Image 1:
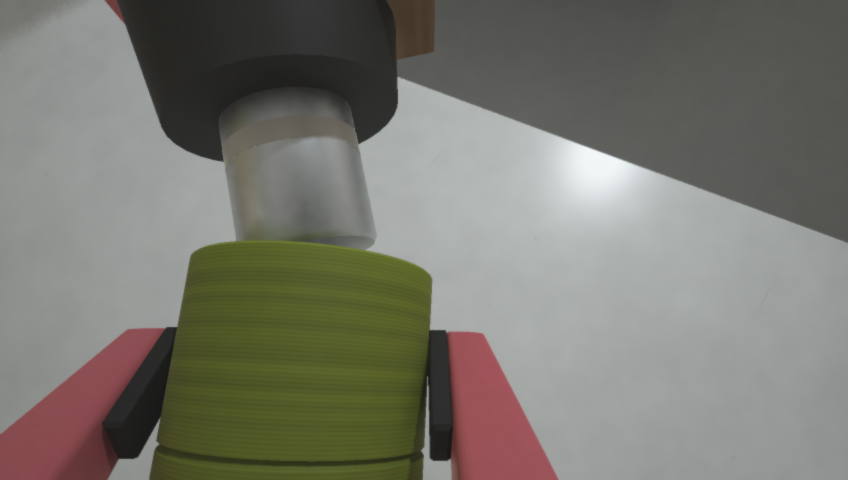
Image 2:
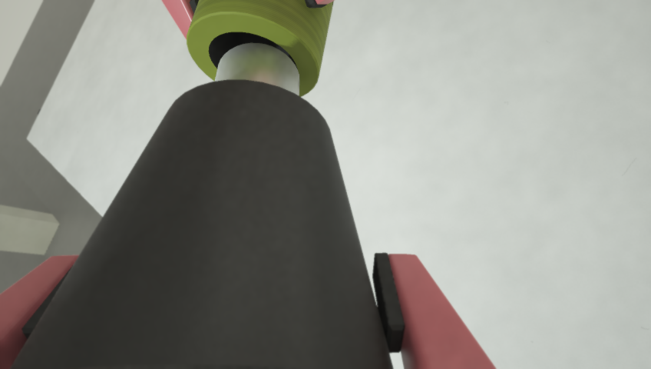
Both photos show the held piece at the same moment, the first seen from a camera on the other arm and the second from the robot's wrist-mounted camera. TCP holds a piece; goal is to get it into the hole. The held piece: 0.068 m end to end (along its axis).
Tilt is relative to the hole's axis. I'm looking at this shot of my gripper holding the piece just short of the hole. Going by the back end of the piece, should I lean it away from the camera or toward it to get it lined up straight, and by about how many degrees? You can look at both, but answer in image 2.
Away from the camera, 16°
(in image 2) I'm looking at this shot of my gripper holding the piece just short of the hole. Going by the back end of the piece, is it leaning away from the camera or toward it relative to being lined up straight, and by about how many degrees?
Toward the camera, 16°
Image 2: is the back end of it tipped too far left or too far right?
right
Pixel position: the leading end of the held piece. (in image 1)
(311, 254)
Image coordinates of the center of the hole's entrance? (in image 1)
(317, 271)
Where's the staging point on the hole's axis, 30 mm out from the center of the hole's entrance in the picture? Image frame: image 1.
(338, 83)
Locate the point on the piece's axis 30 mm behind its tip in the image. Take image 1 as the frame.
(277, 68)
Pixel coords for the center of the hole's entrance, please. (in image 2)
(253, 64)
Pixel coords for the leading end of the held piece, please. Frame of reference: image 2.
(259, 75)
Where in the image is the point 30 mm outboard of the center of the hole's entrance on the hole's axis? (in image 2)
(223, 177)
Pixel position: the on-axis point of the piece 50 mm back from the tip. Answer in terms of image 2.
(234, 274)
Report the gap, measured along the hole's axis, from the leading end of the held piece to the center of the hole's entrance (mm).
3 mm
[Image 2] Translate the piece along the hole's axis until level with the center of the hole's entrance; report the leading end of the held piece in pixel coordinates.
(261, 66)
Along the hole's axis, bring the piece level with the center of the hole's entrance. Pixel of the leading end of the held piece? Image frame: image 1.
(309, 272)
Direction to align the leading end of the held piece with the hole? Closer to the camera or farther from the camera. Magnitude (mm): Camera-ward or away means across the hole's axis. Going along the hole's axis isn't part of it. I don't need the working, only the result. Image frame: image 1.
closer, 2 mm
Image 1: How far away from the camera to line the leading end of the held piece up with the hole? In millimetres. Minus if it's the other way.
-2
